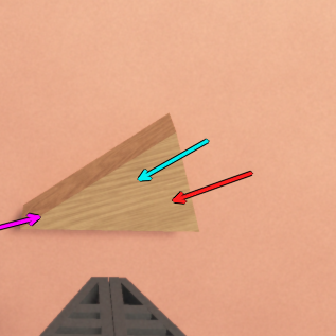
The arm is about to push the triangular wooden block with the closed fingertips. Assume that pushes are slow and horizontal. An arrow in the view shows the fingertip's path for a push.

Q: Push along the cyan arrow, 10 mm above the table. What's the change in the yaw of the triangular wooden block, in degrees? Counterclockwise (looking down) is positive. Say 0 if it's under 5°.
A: 0

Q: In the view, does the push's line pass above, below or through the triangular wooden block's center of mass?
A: Through it

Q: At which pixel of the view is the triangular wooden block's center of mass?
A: (128, 188)

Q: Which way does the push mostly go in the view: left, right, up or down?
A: left

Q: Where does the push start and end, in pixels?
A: From (206, 141) to (140, 178)
